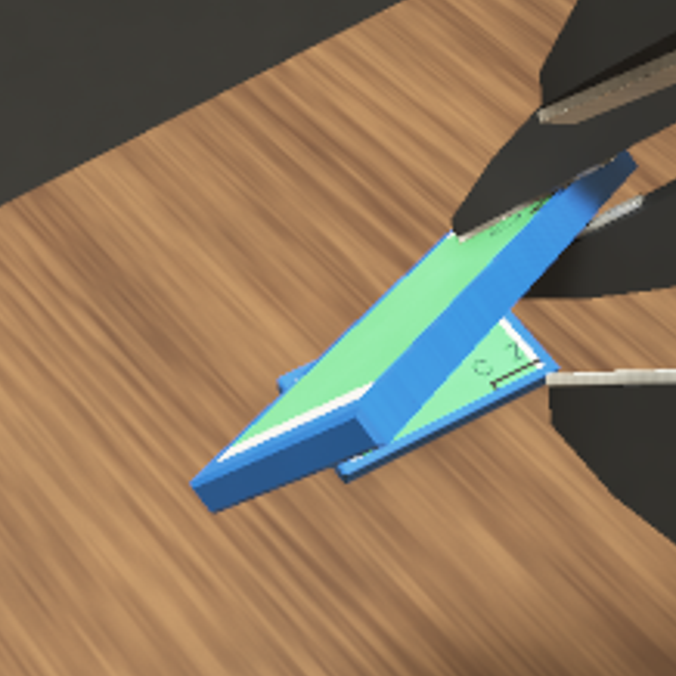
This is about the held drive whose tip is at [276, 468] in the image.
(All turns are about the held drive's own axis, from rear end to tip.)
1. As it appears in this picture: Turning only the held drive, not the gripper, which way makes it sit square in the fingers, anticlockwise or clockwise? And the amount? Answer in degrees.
clockwise, 2°

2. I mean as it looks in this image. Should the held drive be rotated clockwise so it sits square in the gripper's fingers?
yes

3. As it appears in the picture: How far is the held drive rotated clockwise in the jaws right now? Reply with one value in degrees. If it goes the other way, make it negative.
-2
